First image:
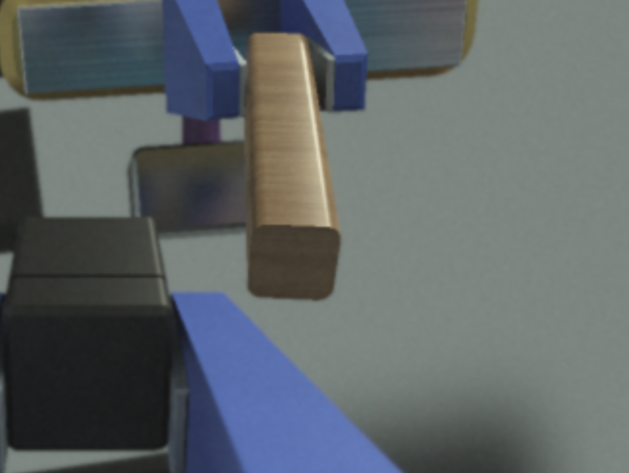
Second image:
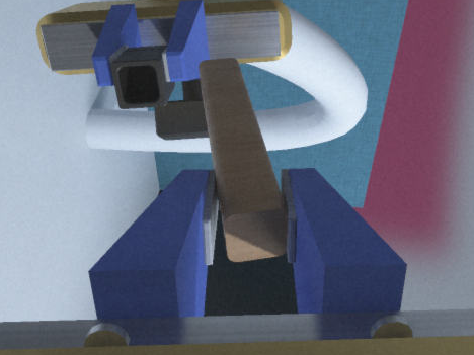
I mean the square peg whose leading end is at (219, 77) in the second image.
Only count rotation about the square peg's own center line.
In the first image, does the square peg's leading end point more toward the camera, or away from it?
toward
